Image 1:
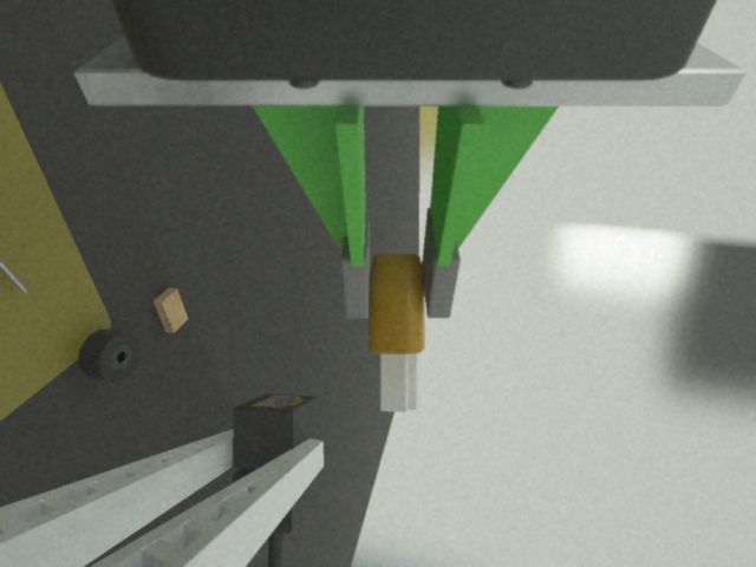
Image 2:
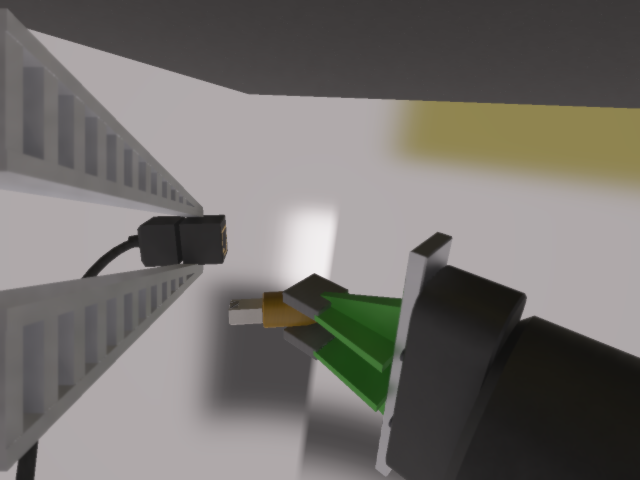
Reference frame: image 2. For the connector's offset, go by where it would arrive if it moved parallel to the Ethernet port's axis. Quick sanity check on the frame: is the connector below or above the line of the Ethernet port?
Below
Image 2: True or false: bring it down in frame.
False
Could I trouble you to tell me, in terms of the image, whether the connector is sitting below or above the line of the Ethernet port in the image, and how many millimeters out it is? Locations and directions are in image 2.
Below, 32.5 mm
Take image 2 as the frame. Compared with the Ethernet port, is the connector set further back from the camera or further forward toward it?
Further back
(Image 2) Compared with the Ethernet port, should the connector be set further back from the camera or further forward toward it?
Further forward
